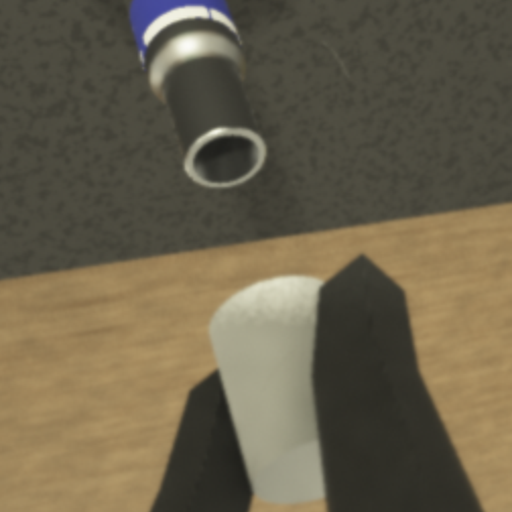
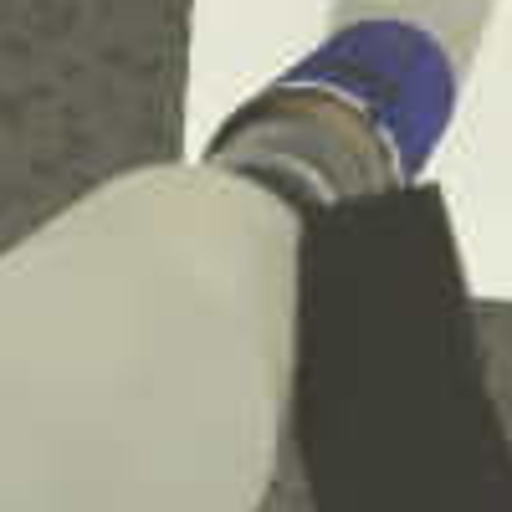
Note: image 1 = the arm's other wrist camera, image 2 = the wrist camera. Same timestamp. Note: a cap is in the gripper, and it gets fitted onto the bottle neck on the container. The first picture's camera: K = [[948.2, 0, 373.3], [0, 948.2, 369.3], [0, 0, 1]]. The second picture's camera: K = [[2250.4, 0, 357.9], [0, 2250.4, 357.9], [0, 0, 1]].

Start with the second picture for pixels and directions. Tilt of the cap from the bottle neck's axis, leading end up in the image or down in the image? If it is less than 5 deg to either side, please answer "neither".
neither
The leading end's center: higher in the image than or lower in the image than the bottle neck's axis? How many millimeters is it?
Higher, 0.5 mm
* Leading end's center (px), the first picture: (274, 316)
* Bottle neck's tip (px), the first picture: (226, 159)
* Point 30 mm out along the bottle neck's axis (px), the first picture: (272, 302)
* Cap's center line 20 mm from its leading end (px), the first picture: (311, 429)
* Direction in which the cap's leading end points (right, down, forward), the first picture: [-0.31, -0.83, 0.47]
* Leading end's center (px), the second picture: (186, 315)
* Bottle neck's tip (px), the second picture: (255, 234)
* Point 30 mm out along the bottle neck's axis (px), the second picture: (182, 316)
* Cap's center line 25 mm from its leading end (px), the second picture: (99, 413)
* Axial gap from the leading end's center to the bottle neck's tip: 32.1 mm
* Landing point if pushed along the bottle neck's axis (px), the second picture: (263, 228)
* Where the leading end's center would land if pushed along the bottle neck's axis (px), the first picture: (224, 163)
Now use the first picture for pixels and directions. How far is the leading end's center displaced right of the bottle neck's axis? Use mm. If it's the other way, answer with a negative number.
-0.4
